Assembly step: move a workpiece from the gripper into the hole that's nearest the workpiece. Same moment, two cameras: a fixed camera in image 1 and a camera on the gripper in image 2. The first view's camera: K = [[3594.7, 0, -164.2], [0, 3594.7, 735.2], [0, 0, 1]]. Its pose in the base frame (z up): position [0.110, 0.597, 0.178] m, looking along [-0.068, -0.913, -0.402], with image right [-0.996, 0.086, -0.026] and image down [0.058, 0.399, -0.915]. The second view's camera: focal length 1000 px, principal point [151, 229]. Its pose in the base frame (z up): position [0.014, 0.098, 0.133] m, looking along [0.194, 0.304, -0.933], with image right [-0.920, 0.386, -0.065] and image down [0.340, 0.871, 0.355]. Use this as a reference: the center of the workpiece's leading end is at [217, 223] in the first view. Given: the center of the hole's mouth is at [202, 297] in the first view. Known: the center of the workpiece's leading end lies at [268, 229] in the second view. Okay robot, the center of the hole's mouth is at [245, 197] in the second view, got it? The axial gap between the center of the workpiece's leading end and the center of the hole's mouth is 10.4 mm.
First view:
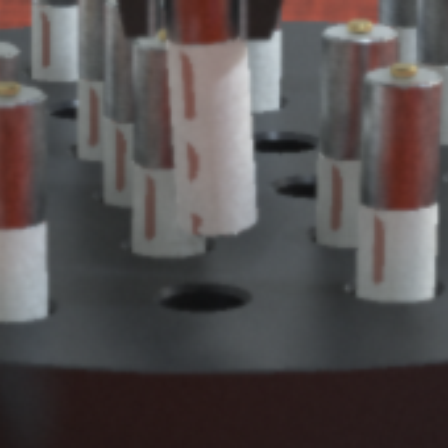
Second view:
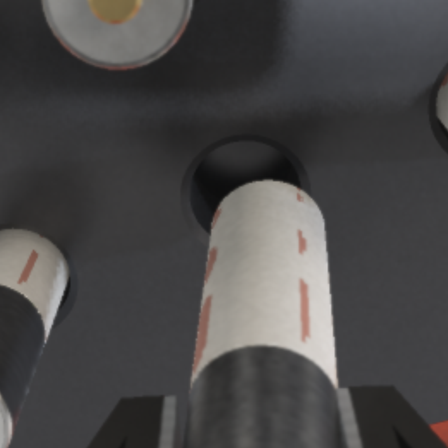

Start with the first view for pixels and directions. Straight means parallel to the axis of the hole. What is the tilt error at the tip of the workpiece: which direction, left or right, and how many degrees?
Right, 4°

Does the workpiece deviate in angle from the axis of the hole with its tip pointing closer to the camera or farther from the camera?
Farther

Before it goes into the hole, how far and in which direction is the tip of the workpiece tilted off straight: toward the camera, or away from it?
6° away from the camera

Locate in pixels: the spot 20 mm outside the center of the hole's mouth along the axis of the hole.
[204, 153]

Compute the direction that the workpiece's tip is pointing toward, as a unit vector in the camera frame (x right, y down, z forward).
[0.11, 0.86, 0.49]

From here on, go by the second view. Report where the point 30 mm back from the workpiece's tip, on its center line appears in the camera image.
[262, 434]

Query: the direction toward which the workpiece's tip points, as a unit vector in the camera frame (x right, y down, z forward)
[0.11, -0.46, 0.88]

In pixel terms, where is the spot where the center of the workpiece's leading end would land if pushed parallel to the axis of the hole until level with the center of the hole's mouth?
[263, 193]

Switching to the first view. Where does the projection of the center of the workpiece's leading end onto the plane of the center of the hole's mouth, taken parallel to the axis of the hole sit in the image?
[216, 297]

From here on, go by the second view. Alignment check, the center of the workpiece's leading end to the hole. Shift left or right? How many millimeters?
Left, 2 mm

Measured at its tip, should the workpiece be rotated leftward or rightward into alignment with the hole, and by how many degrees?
Leftward, 4°

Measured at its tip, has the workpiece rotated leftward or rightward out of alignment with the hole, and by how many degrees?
Rightward, 4°
